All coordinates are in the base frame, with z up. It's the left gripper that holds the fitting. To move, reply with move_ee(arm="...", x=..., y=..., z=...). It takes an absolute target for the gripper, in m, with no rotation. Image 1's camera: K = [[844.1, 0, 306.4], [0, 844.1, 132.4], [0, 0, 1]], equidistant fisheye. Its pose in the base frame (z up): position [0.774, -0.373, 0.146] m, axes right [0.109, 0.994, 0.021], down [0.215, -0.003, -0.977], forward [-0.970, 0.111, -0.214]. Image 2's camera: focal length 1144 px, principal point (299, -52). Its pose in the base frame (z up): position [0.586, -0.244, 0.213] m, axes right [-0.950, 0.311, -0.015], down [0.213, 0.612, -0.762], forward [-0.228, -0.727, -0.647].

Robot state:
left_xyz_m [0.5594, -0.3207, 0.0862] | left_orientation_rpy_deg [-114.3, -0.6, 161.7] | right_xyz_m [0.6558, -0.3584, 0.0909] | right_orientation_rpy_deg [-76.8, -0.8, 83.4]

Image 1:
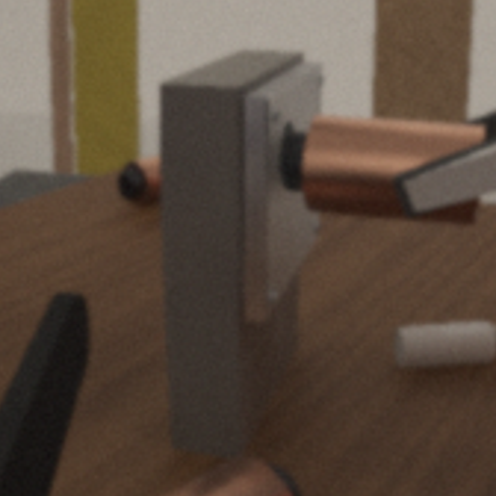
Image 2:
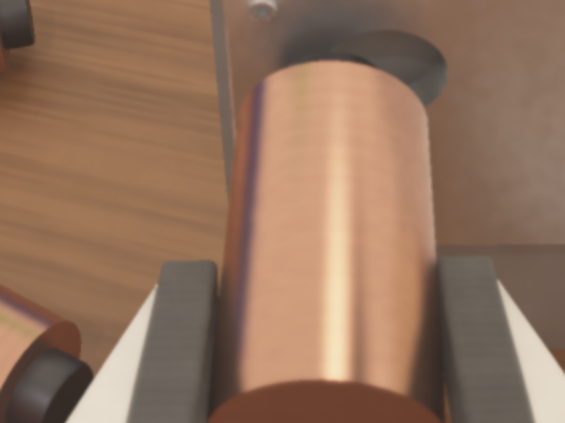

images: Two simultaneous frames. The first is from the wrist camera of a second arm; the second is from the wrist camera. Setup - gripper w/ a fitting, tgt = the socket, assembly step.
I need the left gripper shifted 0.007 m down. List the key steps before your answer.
Now at [0.5594, -0.3207, 0.0862]
Move by [0.0000, 0.0000, -0.0070]
x: 0.5594 + 0.0000 = 0.5594
y: -0.3207 + 0.0000 = -0.3207
z: 0.0862 - 0.0070 = 0.0792
So: move_ee(arm="left", x=0.5594, y=-0.3207, z=0.0792)
